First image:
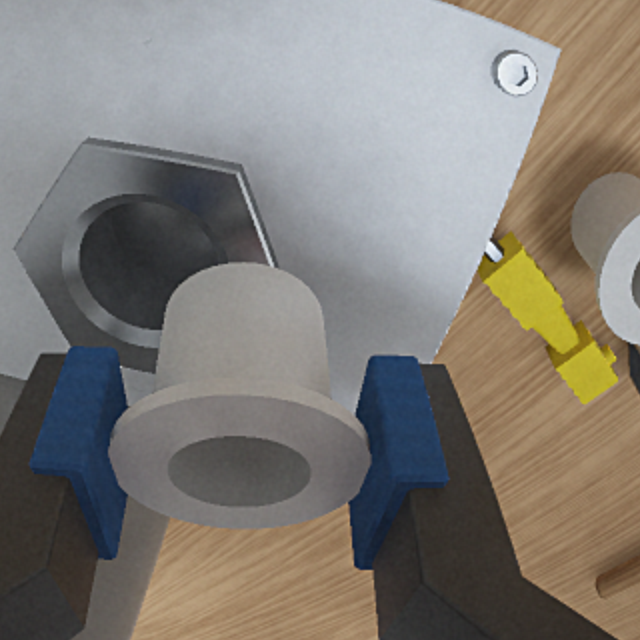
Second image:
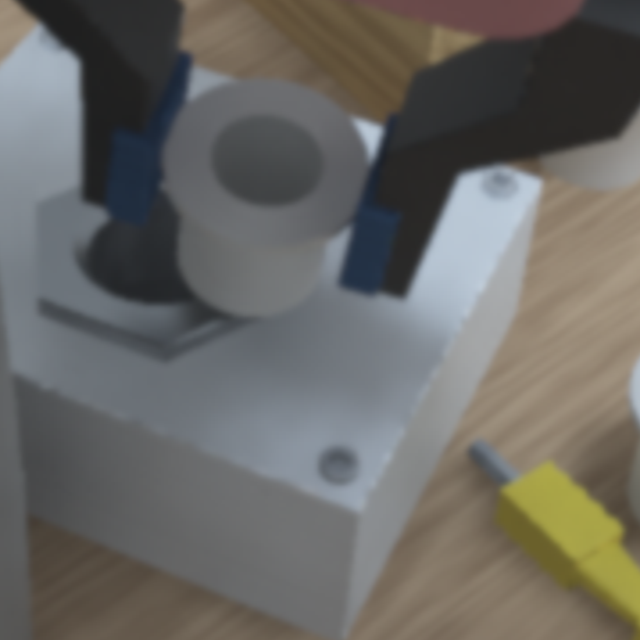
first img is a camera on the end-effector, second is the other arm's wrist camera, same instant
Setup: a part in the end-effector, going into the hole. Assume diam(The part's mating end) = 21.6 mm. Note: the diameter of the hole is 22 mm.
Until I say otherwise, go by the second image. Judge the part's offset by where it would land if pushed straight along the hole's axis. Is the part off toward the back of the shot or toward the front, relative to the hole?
Toward the front
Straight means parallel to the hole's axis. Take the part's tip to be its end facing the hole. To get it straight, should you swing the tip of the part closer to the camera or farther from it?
closer
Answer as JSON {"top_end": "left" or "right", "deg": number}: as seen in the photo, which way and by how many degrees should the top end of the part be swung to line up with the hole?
{"top_end": "left", "deg": 3.3}
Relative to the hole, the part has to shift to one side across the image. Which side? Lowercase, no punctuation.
left
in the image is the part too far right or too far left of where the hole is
too far right
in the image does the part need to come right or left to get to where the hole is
left
